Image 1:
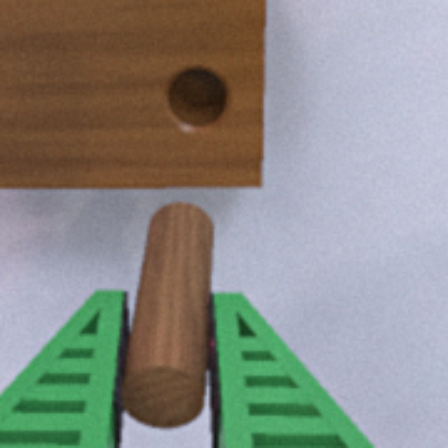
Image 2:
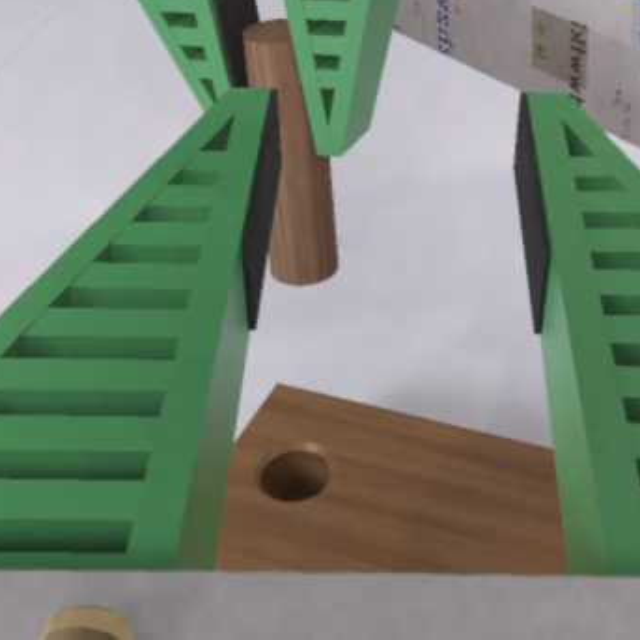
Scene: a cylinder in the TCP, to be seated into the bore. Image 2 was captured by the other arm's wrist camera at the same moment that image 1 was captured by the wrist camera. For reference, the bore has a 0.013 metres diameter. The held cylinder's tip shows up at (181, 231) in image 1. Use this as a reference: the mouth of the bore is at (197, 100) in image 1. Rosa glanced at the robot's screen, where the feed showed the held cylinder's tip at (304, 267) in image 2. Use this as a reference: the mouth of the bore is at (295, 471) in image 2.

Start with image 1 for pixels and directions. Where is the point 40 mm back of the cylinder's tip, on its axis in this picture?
(164, 376)

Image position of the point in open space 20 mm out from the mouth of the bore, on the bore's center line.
(190, 134)

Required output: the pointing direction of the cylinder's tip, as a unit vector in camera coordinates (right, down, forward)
[0.07, -0.62, 0.78]

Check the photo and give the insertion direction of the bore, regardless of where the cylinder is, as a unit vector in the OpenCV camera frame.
[0.09, -0.58, 0.81]

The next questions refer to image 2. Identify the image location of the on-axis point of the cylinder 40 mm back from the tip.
(283, 57)

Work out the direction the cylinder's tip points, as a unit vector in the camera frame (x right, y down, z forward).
[0.05, 0.90, 0.43]

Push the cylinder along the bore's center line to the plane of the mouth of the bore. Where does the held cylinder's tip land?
(322, 432)

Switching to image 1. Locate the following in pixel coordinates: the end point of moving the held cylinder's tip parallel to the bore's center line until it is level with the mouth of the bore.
(196, 147)

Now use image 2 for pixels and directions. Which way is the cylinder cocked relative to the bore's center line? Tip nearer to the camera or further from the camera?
nearer

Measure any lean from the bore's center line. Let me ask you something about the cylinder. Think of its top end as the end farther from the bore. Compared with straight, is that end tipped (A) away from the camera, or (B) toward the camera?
A

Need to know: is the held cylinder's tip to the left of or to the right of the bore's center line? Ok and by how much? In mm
right, 6.1 mm

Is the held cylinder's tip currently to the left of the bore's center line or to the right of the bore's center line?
right

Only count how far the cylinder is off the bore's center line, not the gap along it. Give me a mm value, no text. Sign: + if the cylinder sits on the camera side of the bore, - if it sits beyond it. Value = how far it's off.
-9.1

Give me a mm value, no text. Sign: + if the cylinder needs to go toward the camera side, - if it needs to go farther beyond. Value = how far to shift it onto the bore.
9.1
